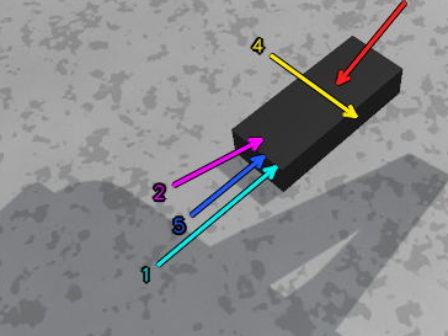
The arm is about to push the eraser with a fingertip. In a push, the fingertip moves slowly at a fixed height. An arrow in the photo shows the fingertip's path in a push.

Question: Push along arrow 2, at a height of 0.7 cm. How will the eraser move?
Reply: It slides along with almost no turn.
